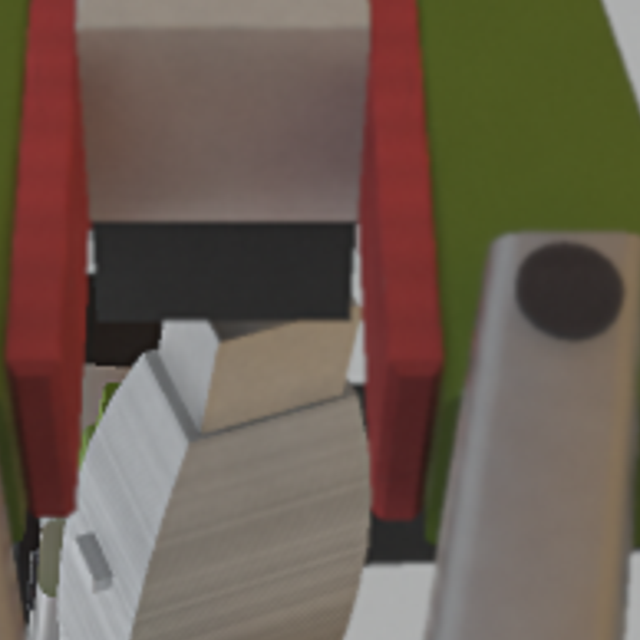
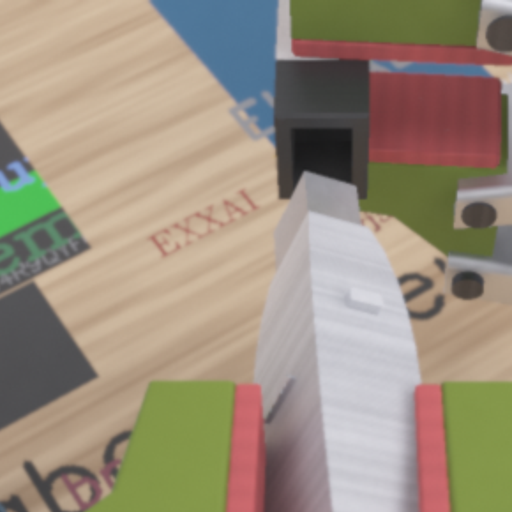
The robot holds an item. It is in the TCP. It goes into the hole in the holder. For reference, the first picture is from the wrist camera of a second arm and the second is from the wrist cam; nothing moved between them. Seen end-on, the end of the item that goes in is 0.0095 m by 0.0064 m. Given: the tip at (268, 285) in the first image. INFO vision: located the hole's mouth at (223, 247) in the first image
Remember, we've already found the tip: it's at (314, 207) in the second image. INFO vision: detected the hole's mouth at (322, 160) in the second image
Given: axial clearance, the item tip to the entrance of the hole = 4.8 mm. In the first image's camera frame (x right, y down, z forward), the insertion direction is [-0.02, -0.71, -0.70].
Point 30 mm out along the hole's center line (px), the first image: (224, 525)
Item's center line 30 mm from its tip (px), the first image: (207, 579)
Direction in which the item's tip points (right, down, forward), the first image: [0.11, -0.76, -0.64]
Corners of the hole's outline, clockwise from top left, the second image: (290, 128), (353, 127), (352, 190), (293, 191)
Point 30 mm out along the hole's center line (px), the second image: (318, 374)
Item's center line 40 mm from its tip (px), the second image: (339, 487)
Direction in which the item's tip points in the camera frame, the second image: [-0.04, -0.78, 0.63]
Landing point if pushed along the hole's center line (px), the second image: (314, 176)
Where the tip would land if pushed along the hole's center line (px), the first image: (269, 234)

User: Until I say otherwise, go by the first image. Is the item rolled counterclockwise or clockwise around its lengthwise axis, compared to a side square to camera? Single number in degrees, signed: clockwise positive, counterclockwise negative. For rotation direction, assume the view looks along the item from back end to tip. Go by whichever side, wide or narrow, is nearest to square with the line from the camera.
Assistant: 34.0

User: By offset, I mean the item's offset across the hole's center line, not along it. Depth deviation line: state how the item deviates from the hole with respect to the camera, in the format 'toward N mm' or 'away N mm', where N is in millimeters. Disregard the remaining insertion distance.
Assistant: away 1 mm

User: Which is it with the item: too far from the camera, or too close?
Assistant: Too far from the camera, 1 mm.

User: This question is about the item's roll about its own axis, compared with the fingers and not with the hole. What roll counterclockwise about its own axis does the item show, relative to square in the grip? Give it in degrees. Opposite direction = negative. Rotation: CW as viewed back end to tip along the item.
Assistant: -23.5

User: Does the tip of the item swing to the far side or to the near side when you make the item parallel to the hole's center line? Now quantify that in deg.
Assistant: Near side, 4.7°

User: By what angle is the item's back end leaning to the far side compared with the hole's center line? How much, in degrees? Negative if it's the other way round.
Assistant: -4.7

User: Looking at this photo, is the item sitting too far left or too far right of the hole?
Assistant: It's sitting too far right.

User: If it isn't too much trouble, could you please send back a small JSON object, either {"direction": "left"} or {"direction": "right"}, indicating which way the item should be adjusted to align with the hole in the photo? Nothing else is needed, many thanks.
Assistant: {"direction": "left"}

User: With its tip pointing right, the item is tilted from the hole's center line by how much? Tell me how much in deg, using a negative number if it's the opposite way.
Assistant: 7.1

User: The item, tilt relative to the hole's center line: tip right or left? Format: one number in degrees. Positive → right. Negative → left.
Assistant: 7.1

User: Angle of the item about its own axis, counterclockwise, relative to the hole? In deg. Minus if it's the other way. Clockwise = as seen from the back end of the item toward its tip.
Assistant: -23.8
